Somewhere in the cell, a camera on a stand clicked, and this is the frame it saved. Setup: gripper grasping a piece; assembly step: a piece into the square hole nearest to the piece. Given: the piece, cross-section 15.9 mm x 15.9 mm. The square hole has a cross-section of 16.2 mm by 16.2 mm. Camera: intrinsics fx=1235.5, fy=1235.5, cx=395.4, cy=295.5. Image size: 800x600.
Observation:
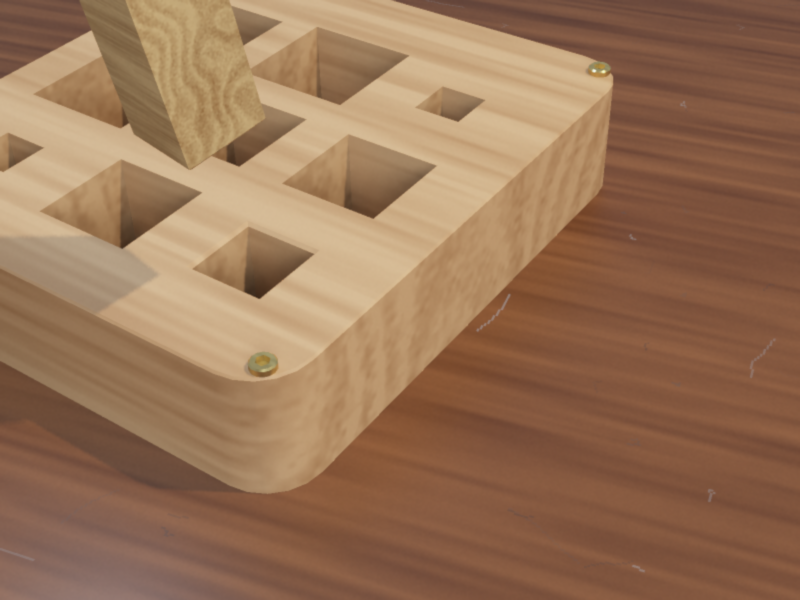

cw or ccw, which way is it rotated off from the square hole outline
cw
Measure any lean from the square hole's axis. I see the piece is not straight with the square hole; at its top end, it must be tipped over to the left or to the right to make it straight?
It must be tipped to the right.
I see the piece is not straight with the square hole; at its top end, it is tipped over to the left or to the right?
It is tipped to the left.
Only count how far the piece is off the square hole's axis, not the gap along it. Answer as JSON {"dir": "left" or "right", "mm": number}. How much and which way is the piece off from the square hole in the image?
{"dir": "left", "mm": 6.3}
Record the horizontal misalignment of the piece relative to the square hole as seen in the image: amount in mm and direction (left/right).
6.3 mm left
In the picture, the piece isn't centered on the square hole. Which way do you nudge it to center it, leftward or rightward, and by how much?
Rightward, 6.3 mm
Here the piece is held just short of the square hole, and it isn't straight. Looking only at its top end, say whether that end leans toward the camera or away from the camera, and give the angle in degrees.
Toward the camera, 5°
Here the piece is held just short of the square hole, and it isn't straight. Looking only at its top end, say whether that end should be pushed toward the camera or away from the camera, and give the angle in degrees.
Away from the camera, 5°
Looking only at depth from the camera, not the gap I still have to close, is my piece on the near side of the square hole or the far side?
It's on the near side.
